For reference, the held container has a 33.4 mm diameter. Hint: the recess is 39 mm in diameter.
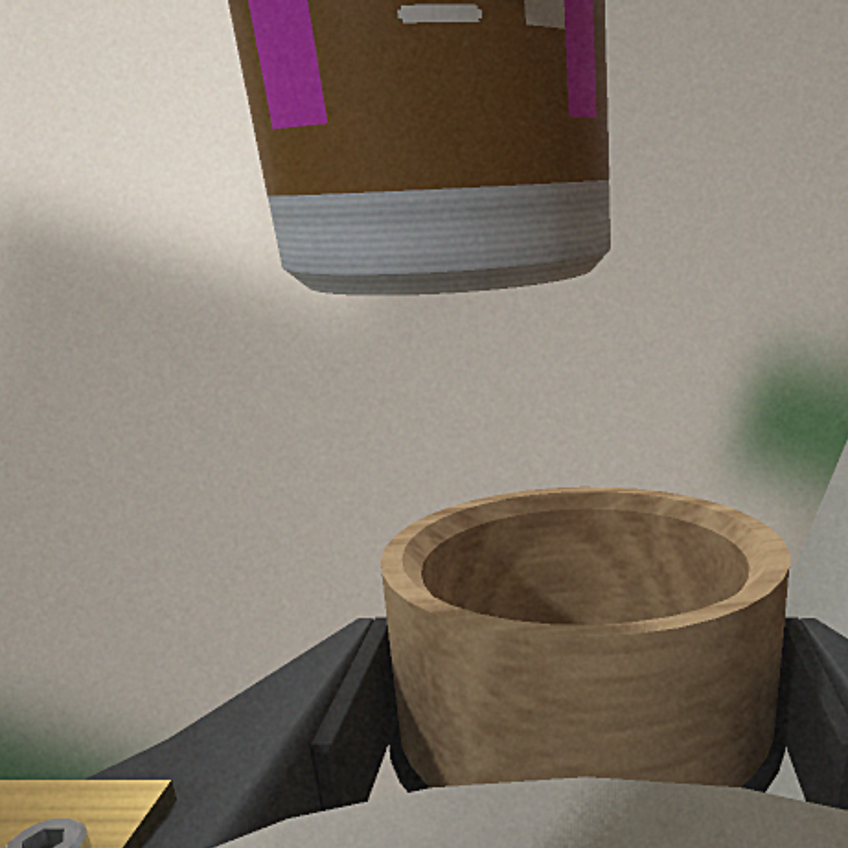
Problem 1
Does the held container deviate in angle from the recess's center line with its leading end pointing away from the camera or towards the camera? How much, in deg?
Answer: Away, 4°

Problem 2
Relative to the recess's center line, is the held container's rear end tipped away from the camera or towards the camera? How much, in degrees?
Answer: Towards, 4°

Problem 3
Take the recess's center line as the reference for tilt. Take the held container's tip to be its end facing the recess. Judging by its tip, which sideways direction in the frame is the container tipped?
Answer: Right

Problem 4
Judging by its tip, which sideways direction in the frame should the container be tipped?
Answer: Left

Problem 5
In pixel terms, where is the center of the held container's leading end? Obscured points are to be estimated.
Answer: (453, 275)

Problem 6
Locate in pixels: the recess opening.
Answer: (585, 544)

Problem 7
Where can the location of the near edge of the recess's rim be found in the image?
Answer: (601, 614)

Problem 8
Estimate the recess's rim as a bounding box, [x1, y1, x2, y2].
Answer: [421, 495, 750, 615]

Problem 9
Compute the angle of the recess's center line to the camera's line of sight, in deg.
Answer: 69°

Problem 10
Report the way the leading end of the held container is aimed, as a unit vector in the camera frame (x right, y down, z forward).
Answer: [0.04, 0.90, 0.44]

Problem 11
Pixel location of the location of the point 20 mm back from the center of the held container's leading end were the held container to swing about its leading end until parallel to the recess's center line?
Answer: (438, 54)

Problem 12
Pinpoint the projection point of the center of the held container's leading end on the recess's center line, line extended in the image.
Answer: (582, 273)

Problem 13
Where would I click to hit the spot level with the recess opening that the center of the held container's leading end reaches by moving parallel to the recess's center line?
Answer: (471, 546)
